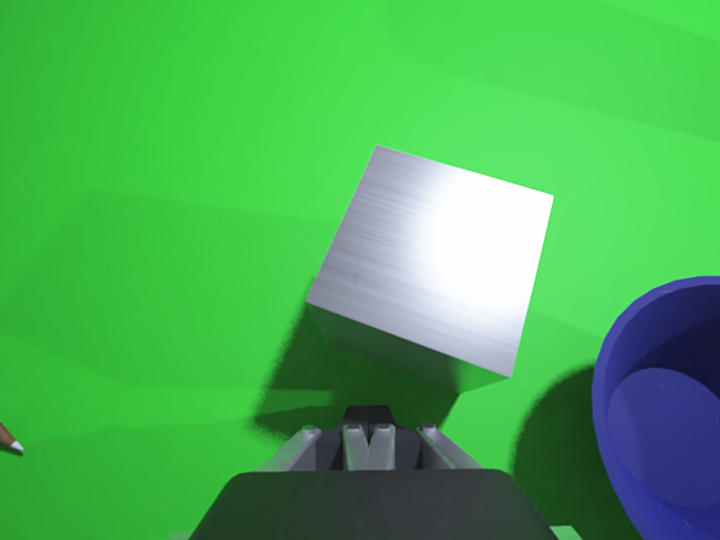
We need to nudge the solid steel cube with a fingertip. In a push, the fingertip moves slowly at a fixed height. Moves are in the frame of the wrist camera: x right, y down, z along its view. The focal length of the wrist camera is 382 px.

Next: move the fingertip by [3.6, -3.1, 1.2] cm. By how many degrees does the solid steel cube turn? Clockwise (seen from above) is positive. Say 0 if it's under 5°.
-29

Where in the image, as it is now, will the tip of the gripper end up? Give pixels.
[447, 352]
